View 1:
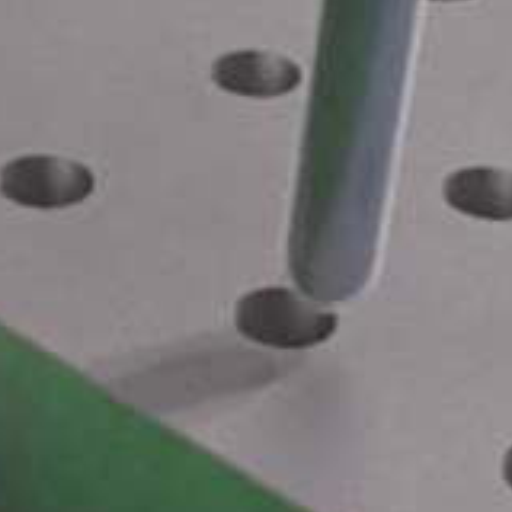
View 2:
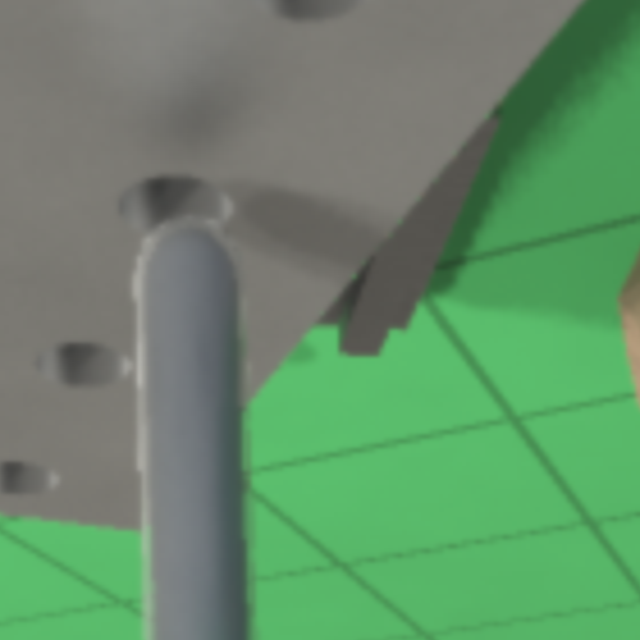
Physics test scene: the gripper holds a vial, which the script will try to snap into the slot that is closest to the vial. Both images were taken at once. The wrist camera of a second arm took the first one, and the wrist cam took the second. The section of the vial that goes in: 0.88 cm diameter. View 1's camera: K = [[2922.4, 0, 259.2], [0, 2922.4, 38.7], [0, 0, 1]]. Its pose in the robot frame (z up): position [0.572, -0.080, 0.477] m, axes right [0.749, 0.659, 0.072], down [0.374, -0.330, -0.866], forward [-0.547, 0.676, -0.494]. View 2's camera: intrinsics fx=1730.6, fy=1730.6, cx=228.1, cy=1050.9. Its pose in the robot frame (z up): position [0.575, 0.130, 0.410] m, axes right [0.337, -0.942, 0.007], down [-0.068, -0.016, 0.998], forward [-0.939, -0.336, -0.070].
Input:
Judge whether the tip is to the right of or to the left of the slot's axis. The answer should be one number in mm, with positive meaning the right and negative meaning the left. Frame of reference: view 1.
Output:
3
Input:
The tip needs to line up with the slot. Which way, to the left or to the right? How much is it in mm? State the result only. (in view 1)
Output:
left, 3 mm
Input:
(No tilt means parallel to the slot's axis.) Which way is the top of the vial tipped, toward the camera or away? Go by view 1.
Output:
toward
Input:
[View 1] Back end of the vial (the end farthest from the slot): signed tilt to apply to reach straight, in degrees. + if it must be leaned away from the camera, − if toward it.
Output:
2°
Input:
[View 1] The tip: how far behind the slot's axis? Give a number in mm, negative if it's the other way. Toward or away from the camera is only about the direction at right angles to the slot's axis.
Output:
-2
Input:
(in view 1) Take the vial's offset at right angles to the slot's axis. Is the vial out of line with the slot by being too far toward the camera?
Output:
Yes
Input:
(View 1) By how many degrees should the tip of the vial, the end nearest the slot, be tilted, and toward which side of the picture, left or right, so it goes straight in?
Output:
2° to the right
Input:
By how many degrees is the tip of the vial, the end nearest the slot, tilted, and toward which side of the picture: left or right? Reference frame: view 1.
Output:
2° to the left
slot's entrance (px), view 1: [284, 317]
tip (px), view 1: [323, 301]
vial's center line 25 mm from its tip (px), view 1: [361, 59]
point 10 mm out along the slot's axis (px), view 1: [293, 222]
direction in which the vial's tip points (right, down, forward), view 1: [-0.11, 0.84, 0.53]
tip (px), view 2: [188, 226]
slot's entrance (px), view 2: [174, 207]
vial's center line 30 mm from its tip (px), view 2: [199, 581]
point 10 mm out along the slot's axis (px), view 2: [175, 324]
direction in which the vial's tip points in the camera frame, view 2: [-0.03, -0.99, 0.12]
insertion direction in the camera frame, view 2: [-0.01, -1.00, 0.07]
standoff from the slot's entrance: 4 mm
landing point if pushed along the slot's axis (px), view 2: [188, 182]
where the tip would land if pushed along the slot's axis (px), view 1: [319, 336]
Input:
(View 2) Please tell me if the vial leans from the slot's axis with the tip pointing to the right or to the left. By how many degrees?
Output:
left, 1°
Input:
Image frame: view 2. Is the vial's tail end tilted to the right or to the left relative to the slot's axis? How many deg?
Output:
right, 1°
